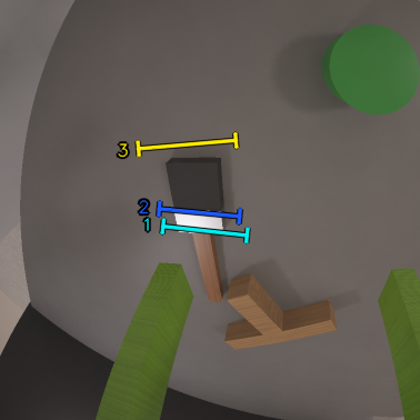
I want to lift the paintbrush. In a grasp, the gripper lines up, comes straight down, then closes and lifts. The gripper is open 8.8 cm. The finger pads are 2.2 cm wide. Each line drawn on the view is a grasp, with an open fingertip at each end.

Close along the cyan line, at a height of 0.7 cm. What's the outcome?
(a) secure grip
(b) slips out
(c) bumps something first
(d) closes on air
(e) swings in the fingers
a
